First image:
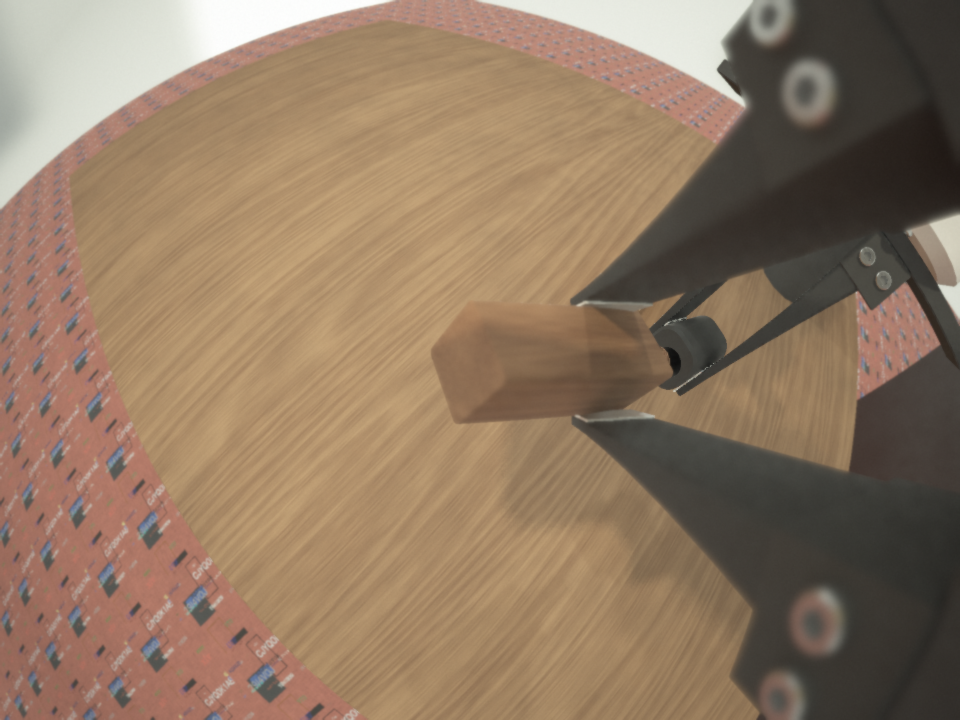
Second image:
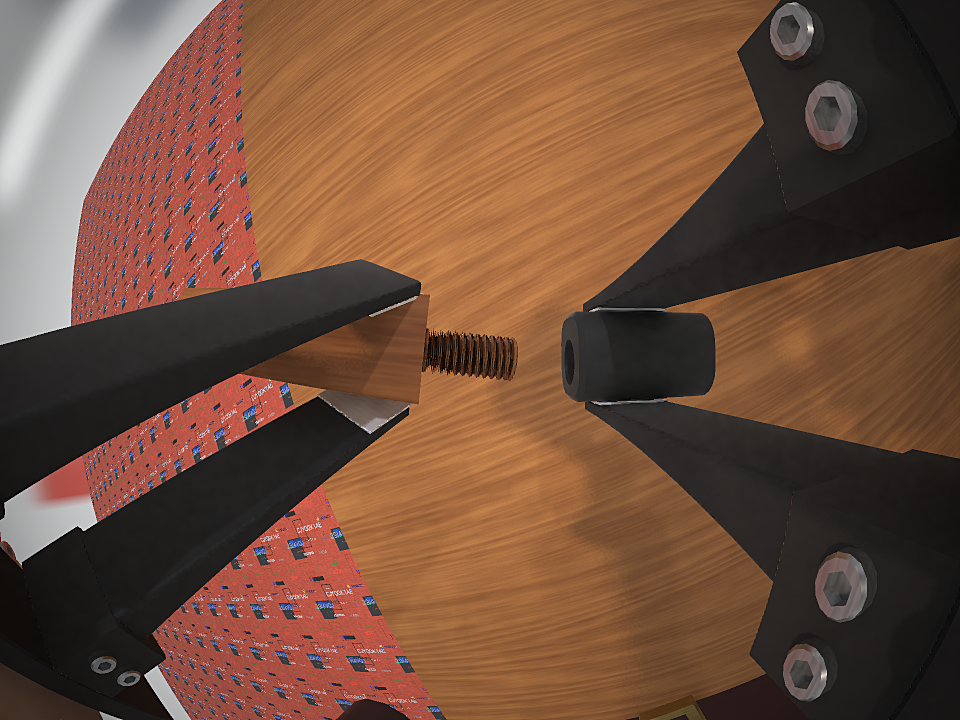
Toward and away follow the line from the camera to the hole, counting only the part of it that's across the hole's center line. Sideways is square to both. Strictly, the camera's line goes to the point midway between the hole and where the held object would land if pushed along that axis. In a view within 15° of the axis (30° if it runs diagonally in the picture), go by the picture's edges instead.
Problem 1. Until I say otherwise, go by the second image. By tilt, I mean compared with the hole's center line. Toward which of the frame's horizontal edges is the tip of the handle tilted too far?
Toward the bottom edge
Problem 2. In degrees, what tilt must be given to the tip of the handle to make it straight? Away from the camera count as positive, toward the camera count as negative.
-10°
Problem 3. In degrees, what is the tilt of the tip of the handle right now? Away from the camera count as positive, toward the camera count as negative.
+10°
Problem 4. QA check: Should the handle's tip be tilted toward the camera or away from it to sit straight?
The tip should be tilted 10° toward the camera.
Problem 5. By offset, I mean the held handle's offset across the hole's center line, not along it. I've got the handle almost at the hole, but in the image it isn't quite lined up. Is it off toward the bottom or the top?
top
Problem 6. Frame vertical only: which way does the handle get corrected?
Toward the bottom
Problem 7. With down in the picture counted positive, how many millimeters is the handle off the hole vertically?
-0.9 mm
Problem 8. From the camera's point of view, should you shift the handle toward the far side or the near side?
The far side
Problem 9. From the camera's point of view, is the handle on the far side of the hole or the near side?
The near side
